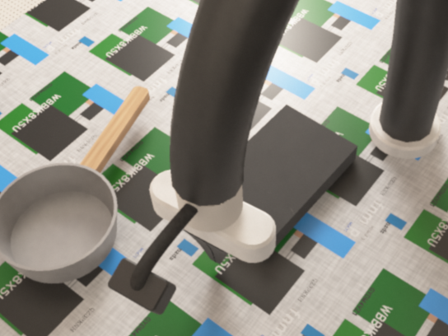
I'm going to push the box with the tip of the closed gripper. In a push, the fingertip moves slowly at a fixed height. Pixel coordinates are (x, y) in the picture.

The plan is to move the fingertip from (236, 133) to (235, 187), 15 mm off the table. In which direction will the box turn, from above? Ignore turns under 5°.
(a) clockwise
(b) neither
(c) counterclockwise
c
